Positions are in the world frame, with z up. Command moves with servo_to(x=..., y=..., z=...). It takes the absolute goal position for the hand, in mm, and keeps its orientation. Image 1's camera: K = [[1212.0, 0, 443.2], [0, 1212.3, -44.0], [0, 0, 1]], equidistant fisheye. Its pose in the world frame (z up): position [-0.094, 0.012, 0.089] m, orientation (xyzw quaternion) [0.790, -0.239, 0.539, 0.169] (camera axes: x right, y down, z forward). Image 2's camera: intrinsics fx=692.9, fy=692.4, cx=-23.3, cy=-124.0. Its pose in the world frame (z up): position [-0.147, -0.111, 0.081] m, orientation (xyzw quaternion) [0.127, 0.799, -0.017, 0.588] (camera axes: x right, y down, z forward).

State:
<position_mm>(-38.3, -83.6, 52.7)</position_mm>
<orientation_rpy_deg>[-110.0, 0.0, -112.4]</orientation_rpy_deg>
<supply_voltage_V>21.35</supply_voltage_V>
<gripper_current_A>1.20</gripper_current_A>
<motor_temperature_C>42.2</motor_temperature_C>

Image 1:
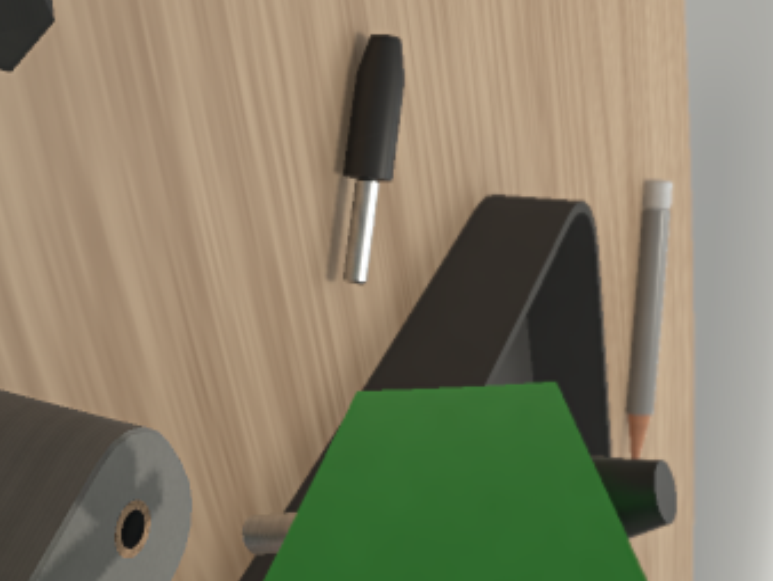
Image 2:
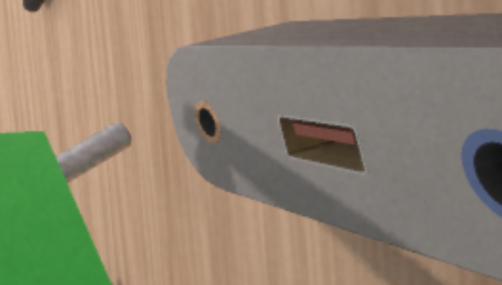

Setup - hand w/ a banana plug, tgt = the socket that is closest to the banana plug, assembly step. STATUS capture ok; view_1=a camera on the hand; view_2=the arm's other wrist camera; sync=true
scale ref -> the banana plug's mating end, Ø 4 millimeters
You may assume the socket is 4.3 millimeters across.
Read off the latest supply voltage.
21.35 V
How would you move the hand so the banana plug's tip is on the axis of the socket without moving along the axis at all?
servo_to(x=-41.5, y=-82.6, z=52.7)
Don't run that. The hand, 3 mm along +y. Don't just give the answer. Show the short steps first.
Now at (-38.3, -83.6, 52.7)
Move by (0.0, 3.0, 0.0)
x: -38.3 + 0.0 = -38.3
y: -83.6 + 3.0 = -80.6
z: 52.7 + 0.0 = 52.7
Answer: servo_to(x=-38.3, y=-80.6, z=52.7)
